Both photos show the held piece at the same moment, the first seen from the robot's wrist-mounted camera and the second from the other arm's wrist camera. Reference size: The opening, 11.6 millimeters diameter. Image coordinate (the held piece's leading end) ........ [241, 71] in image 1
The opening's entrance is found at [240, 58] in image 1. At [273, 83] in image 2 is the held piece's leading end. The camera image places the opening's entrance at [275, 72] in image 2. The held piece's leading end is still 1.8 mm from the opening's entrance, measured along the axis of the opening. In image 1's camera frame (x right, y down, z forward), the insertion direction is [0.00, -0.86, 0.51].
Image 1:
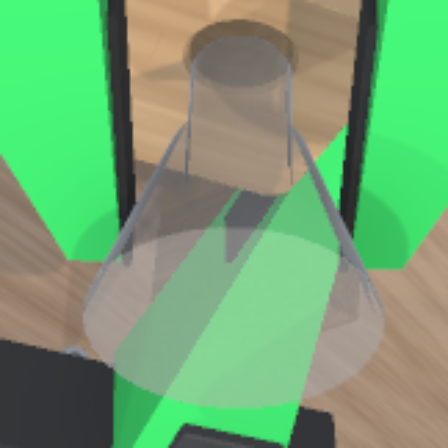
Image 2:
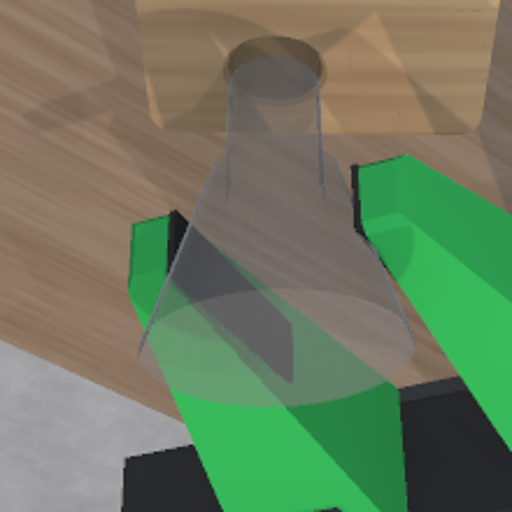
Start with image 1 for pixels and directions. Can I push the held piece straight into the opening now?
No. Swing the held piece's back end 7 degrees to the far side, pivoting on its leading end. Then guide it straight in.
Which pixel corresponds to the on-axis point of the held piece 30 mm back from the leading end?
[235, 283]
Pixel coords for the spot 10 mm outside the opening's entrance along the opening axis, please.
[238, 130]
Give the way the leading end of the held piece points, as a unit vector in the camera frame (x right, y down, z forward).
[0.00, -0.79, 0.61]
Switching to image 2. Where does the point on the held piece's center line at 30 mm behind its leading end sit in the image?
[277, 308]
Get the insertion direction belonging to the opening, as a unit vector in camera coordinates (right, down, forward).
[-0.01, -0.72, 0.70]
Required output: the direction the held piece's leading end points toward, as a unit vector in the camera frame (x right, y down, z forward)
[-0.05, -0.79, 0.62]
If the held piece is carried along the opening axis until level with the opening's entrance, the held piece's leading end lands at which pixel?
[274, 72]
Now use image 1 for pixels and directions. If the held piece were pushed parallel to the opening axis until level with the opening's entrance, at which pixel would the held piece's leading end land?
[241, 58]
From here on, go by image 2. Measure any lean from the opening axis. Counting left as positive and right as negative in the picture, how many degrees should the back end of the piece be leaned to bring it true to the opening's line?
3°
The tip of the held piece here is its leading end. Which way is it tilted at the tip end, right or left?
left
